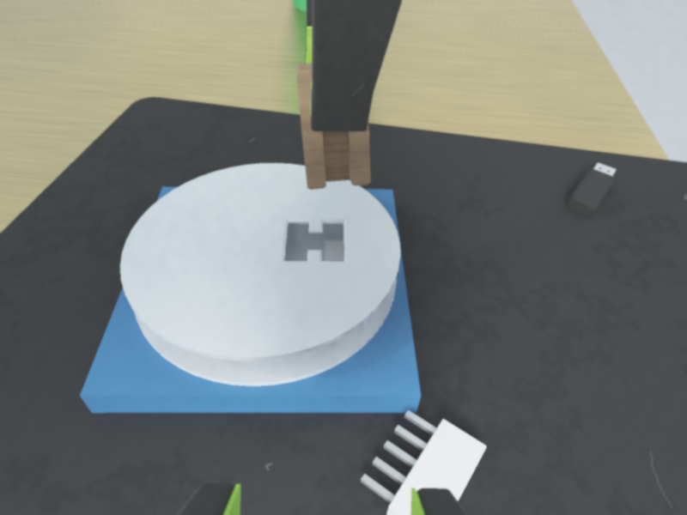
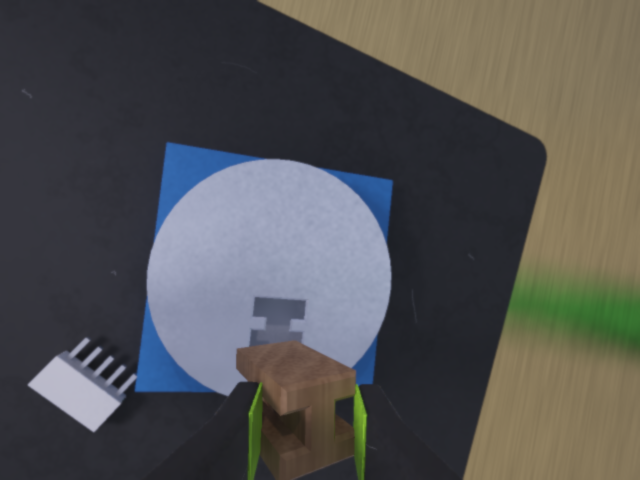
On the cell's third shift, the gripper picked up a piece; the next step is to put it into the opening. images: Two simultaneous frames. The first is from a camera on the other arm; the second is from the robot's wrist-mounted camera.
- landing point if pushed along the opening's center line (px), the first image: (335, 250)
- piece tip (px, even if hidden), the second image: (265, 375)
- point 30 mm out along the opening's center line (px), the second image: (284, 342)

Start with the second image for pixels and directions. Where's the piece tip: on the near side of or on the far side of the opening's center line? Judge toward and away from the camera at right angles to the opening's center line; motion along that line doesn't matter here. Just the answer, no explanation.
far side

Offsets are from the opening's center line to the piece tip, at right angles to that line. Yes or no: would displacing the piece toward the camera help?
Yes
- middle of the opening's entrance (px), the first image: (315, 239)
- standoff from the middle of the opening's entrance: 40.7 mm
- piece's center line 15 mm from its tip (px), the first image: (334, 141)

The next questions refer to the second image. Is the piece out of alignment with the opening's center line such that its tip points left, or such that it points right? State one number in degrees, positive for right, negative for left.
-18

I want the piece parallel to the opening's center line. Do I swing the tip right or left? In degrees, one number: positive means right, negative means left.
18
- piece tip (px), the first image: (336, 178)
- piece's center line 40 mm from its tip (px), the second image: (317, 420)
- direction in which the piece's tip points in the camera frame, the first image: [0.06, 0.89, 0.46]

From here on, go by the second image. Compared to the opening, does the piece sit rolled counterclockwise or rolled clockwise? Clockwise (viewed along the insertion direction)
counterclockwise
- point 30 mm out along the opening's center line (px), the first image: (314, 187)
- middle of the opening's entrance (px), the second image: (278, 325)
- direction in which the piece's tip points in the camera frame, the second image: [-0.51, 0.05, 0.86]
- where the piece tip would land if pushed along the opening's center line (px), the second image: (261, 342)

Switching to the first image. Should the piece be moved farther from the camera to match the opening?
Yes

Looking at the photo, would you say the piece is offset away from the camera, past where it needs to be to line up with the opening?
No
